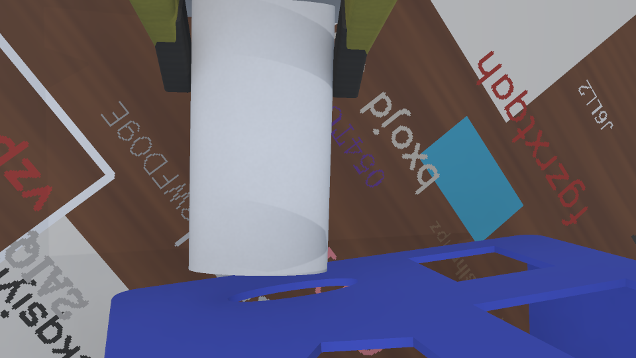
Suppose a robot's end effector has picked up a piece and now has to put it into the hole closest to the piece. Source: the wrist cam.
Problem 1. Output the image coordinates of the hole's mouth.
(294, 289)
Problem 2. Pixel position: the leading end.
(258, 269)
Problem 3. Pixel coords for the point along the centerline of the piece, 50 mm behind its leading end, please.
(263, 56)
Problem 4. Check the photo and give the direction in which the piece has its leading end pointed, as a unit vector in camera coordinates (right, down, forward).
[-0.03, 1.00, 0.08]
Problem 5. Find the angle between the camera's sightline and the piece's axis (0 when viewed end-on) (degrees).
76.9 degrees
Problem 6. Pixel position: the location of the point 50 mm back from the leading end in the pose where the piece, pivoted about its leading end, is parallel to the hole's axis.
(241, 56)
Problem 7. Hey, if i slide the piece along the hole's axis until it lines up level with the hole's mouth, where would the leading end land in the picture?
(260, 295)
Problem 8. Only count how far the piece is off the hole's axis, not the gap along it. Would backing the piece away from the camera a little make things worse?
No
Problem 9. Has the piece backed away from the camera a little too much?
No
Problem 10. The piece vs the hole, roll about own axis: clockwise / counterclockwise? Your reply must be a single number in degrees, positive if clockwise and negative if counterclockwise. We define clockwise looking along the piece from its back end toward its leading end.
12.4
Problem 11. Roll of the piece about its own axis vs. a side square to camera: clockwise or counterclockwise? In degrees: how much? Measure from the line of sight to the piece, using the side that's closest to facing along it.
clockwise, 1.0 degrees
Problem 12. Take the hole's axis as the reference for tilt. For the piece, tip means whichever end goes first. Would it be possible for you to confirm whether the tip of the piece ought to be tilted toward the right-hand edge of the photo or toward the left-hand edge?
It ought to be tilted toward the right-hand edge.
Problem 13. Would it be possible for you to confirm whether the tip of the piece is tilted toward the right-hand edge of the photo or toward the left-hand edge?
It is tilted toward the left-hand edge.
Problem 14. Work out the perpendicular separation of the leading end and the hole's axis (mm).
8.7 mm
